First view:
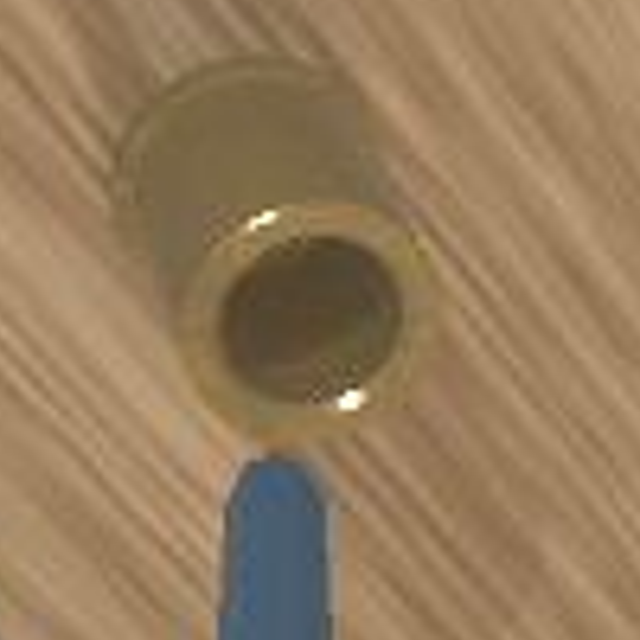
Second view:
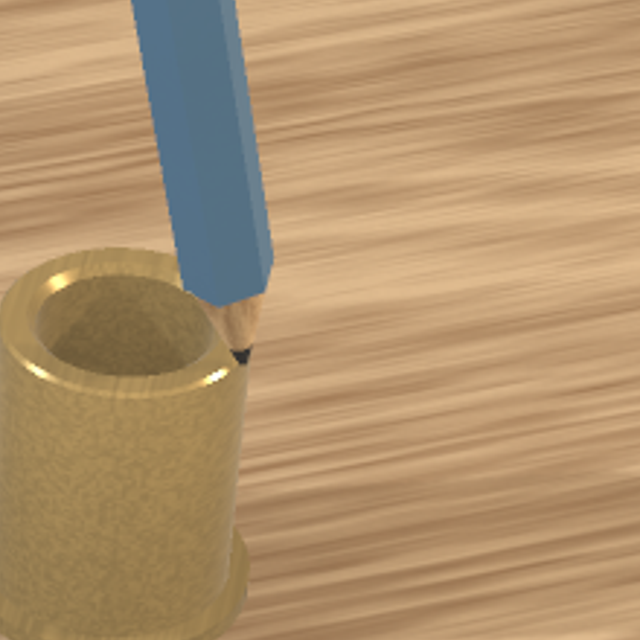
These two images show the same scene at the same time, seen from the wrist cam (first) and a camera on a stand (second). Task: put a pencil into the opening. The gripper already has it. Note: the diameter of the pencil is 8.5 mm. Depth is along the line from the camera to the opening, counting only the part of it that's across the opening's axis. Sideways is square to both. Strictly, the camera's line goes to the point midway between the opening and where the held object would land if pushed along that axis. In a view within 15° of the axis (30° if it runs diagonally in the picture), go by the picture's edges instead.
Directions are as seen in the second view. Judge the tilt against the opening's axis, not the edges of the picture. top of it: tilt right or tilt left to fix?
right
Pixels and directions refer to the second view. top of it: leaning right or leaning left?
left
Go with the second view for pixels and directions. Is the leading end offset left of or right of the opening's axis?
right
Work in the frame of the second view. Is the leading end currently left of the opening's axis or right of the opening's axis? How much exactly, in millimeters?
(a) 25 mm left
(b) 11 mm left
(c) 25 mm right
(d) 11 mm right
d
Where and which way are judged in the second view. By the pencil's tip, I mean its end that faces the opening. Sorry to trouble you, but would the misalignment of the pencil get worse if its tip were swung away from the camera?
Yes
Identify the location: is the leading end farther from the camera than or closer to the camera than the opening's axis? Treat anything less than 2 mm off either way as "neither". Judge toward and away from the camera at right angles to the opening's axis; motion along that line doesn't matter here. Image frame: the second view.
closer
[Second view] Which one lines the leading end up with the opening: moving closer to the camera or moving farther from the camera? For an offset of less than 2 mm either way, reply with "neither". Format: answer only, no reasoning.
farther
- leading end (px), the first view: (274, 451)
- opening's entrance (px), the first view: (314, 327)
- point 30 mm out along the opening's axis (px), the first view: (399, 504)
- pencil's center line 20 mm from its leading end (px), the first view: (274, 542)
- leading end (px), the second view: (243, 362)
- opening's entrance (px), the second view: (125, 318)
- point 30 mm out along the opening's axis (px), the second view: (146, 35)
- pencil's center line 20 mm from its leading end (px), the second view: (216, 200)
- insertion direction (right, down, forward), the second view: [0.02, 0.75, 0.66]
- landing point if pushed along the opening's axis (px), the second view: (242, 364)
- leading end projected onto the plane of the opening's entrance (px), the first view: (274, 450)
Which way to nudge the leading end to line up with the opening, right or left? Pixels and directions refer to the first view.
right
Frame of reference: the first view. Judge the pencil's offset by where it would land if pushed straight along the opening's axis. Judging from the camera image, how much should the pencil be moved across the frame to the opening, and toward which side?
8 mm toward the right
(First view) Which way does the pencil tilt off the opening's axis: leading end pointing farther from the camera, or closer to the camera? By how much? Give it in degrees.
12° farther
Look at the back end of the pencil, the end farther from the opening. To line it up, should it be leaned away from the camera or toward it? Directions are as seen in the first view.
Away
